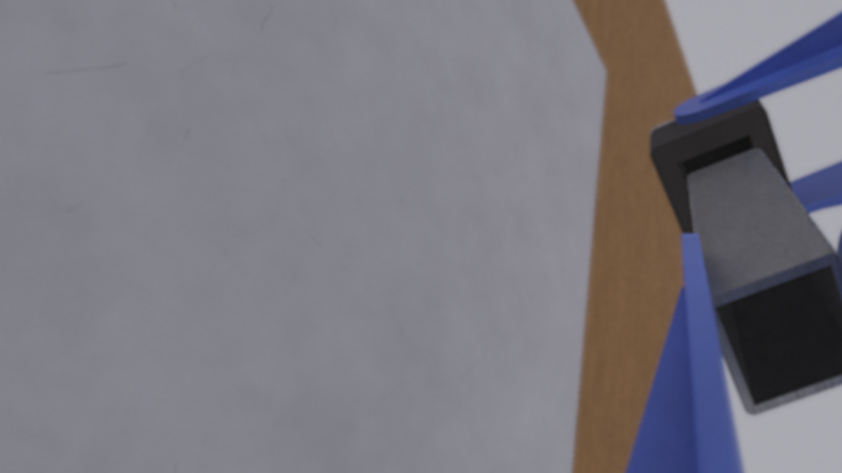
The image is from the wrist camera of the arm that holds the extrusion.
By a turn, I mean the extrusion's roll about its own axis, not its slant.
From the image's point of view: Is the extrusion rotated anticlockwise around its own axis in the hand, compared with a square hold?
Yes
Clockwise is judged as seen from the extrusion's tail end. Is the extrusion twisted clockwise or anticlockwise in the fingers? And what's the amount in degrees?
Anticlockwise, 18°
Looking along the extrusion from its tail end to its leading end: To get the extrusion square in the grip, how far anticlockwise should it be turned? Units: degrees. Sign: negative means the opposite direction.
-18
